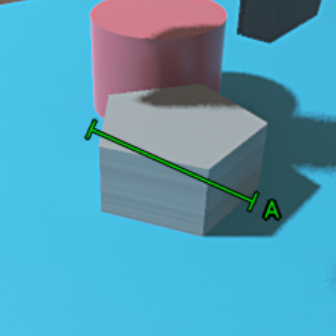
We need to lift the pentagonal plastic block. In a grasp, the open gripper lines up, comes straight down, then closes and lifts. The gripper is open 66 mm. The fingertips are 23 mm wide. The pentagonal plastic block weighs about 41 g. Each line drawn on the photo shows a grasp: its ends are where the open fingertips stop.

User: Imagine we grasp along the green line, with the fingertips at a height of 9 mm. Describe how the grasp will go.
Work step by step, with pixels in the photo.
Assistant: Open fingertips: (91, 129) and (253, 201)
Way in: clear.
The fingers overlap it by 16 mm from their tips.
Width at the pads: 50 mm
Once gripped, the pads press on it head-on.
Weight: about 41 g
Center of mass: (174, 153), 3 mm horizontally from the middle of where it's gripped
The pads can hold that.
Answer: It's held firmly, and lifts cleanly.
